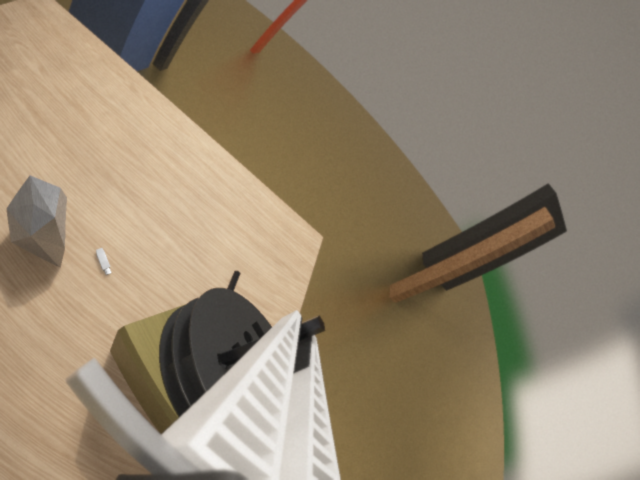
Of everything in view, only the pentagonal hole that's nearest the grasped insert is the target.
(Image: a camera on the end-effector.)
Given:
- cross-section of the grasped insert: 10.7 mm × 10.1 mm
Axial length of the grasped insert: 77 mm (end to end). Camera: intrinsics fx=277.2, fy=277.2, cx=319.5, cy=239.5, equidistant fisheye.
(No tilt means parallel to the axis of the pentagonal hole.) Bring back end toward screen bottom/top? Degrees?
Toward screen top, 4°

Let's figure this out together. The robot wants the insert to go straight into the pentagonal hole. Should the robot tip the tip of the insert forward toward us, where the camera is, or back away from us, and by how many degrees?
Forward toward us, 2 degrees.

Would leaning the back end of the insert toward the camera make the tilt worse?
Yes

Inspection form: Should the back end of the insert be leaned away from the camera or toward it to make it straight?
The back end should be leaned 2° away from the camera.
